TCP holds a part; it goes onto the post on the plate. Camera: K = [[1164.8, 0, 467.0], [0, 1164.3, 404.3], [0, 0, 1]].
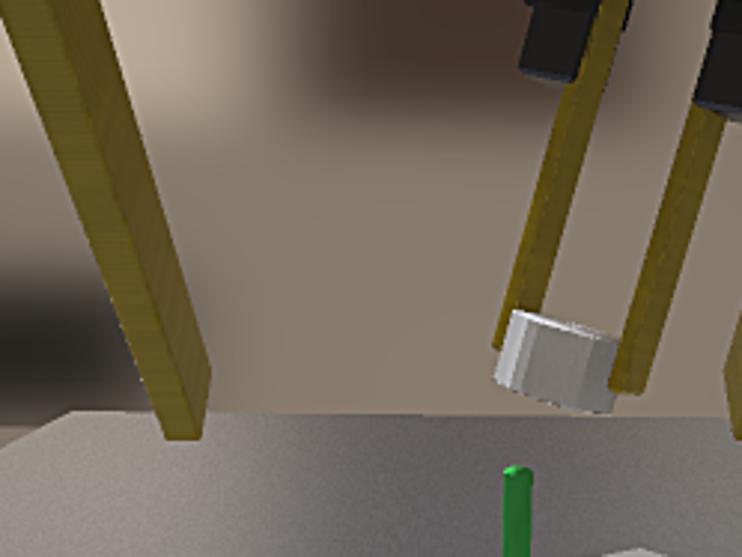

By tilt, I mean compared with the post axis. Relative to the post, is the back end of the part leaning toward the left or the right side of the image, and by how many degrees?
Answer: Toward the right side, 14 degrees
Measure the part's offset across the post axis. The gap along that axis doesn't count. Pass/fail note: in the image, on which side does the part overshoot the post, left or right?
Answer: Right
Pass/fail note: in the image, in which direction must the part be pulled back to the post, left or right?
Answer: Left
